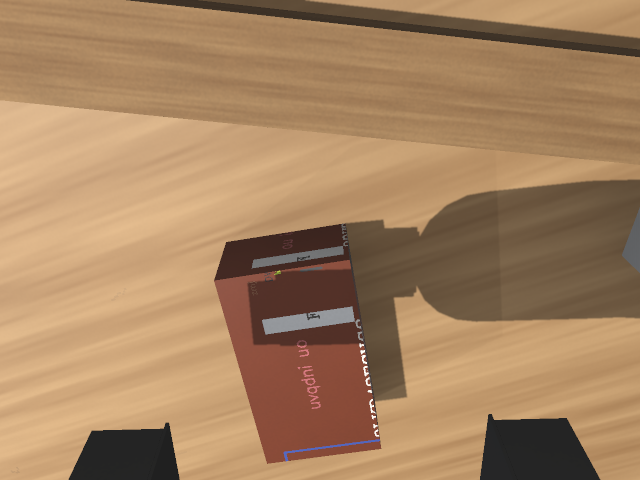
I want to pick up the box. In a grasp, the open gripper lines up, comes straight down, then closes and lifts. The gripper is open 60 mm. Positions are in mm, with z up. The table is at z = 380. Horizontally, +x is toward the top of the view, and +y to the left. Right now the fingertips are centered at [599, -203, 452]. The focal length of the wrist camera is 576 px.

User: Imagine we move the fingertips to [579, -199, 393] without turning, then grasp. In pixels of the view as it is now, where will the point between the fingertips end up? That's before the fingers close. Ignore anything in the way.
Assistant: [311, 354]

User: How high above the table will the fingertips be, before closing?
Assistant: 13 mm

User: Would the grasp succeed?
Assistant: Yes.
